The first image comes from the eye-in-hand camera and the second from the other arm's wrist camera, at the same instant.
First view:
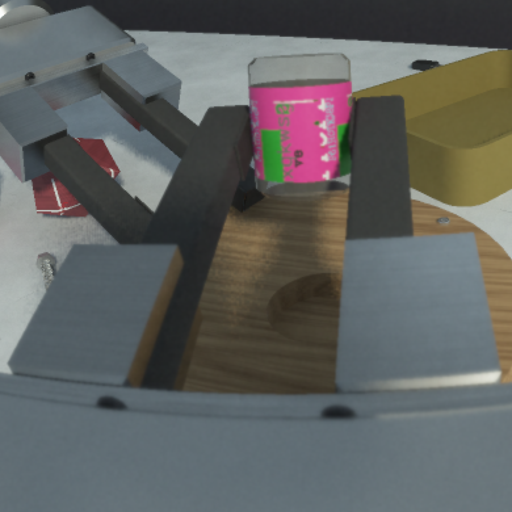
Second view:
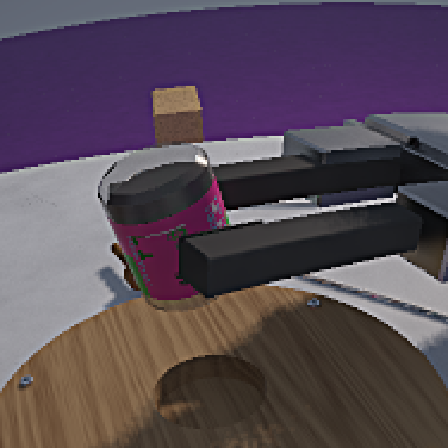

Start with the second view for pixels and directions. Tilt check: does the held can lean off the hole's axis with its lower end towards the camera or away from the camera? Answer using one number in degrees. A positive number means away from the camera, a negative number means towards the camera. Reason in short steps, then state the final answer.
If it were straight, the held can would be seen about 59° from end-on
It's seen about 55° from end-on
Its top leans 59 - 55 = 4° towards the camera, so its lower end points away from the camera
So: 4
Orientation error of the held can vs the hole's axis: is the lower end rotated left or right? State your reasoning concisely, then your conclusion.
Lower end at (193, 281)
30 mm back along its center line: (159, 193)
If it were straight, that would be at (183, 183)
The difference has a component of 24.6 px left
At about 3.96 px/mm, that's 24.6 / 3.96 = 6.2 mm
Its top leans asin(6.2 / 30) = 12° that way, so its lower end points right
So: right
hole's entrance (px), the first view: (322, 305)
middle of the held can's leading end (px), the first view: (306, 189)
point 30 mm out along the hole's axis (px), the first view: (311, 225)
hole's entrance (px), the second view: (209, 389)
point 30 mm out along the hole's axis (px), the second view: (201, 310)
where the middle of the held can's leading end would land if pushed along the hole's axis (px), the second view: (205, 392)
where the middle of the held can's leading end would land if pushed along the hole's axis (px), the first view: (322, 302)
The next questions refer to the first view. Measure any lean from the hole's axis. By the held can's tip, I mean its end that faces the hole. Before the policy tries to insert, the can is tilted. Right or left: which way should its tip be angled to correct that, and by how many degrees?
Right, 3 degrees
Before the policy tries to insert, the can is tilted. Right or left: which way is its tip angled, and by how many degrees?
Left, 3 degrees
